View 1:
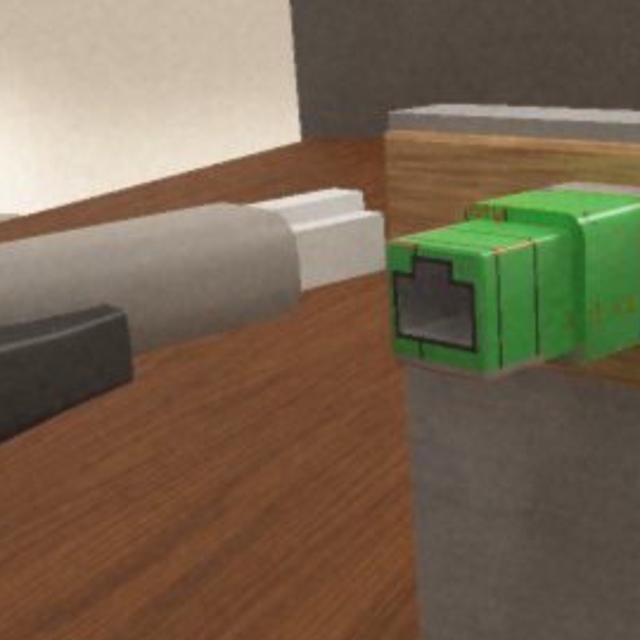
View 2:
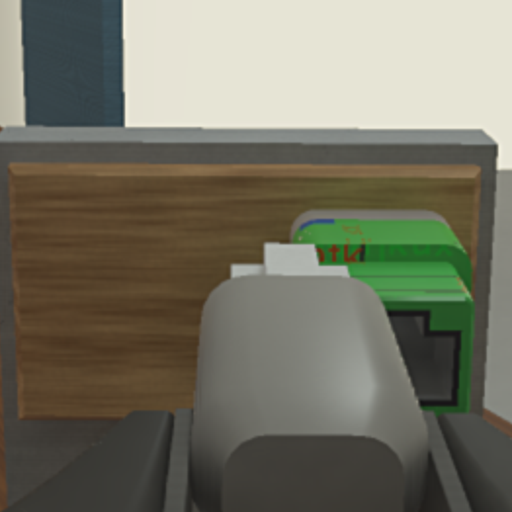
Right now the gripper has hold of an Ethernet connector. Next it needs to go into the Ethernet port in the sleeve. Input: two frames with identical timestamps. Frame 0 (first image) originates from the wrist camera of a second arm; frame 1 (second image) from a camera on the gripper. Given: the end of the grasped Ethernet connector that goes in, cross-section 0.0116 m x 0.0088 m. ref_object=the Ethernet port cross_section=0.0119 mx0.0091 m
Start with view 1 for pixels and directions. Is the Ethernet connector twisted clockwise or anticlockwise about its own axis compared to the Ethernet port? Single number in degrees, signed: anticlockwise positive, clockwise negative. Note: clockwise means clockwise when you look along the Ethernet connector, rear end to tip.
0

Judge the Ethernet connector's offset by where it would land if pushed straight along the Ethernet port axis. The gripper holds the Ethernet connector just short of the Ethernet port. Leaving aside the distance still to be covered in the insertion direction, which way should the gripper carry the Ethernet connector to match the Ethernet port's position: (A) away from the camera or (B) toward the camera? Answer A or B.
B

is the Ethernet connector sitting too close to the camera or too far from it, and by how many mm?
too far from the camera, 8.7 mm
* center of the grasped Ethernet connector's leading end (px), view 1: (352, 235)
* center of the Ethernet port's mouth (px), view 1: (433, 310)
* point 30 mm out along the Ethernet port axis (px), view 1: (229, 371)
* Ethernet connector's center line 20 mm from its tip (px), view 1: (218, 266)
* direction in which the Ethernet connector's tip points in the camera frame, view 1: [0.69, -0.26, 0.68]
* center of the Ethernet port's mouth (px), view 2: (396, 368)
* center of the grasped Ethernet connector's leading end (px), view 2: (288, 296)
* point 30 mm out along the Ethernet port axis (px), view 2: (430, 470)
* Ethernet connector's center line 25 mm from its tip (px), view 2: (297, 368)
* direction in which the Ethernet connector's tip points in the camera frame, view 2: [-0.01, -0.31, 0.95]
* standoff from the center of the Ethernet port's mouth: 1.6 mm
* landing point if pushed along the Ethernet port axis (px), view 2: (287, 292)
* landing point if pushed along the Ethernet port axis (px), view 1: (362, 233)

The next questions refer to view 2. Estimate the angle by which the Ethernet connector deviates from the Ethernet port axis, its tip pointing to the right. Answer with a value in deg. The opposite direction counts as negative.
0
